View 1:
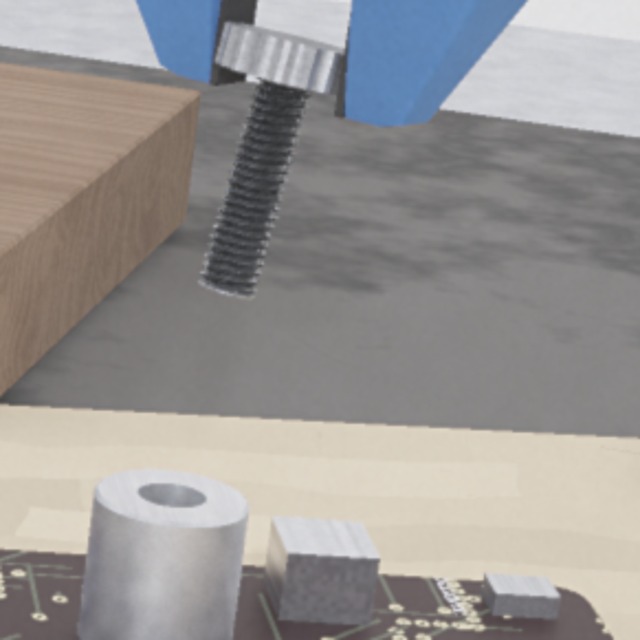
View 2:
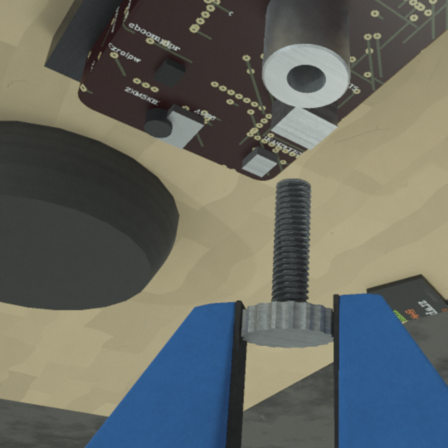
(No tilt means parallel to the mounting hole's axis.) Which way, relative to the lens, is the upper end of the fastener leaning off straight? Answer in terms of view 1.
Away from the lens
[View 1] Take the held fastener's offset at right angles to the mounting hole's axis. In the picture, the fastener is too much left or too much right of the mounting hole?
Too much right
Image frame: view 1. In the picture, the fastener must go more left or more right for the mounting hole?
More left
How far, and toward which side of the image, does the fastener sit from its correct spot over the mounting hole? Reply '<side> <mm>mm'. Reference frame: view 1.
right 2.8mm
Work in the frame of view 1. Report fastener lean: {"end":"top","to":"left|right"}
{"end":"top","to":"right"}
